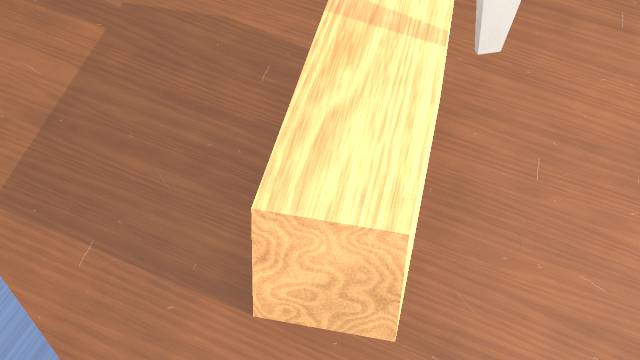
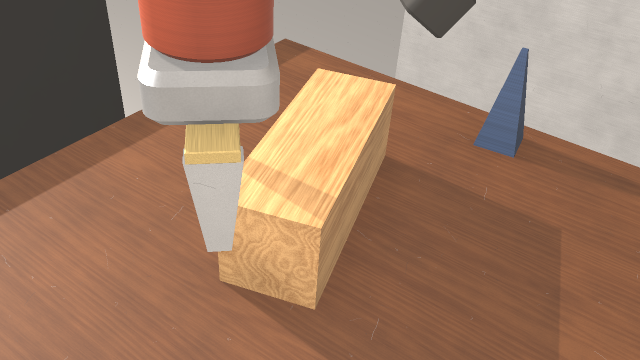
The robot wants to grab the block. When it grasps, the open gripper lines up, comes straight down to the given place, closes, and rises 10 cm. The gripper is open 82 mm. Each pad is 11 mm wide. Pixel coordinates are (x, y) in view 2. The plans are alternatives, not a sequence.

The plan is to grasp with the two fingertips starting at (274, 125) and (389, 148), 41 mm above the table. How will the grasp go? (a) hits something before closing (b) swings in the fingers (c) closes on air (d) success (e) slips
d

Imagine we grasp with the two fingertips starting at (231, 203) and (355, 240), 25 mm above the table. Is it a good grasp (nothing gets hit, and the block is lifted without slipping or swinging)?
Yes.

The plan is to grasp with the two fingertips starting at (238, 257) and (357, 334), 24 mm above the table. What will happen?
A finger hits the block on the way in.

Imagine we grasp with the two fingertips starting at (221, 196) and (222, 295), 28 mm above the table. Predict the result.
It slips out as the fingers close.

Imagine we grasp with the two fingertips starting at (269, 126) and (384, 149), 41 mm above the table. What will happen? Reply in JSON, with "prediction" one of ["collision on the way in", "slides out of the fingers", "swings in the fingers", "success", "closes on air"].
{"prediction": "success"}

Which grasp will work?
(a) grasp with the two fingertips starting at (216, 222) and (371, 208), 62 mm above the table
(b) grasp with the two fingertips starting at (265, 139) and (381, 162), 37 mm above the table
(b)
